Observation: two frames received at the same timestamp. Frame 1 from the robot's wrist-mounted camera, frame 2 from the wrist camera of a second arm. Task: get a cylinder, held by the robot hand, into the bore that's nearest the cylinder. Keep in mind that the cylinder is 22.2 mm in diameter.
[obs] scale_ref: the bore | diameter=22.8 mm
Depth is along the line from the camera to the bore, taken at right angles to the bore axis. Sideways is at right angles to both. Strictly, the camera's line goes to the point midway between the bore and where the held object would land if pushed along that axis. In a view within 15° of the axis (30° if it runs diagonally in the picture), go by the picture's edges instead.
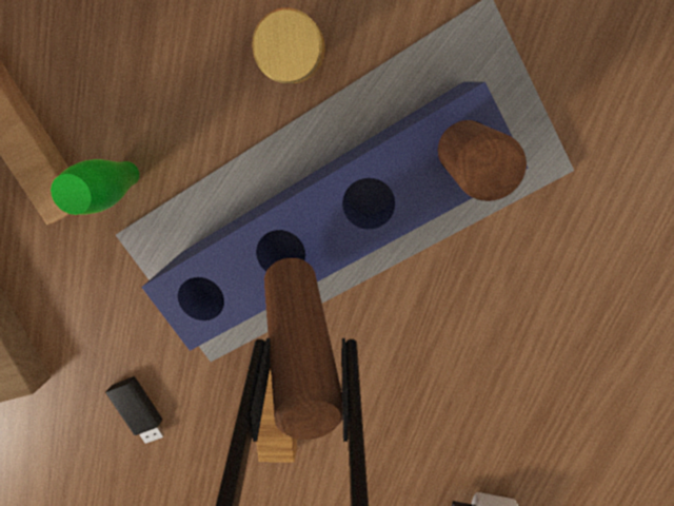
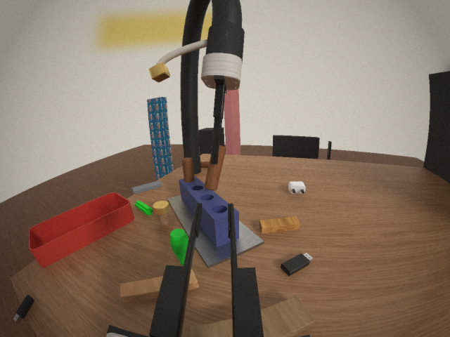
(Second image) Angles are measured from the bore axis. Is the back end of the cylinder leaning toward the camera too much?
No
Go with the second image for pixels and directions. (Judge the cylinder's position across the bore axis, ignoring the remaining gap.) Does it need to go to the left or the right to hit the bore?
left
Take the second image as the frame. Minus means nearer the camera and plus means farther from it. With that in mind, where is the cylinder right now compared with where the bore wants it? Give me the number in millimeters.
+5.0 mm
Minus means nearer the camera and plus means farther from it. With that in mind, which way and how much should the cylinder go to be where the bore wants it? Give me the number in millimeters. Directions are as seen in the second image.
-5.0 mm
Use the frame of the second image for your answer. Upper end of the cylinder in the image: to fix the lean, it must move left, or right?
left
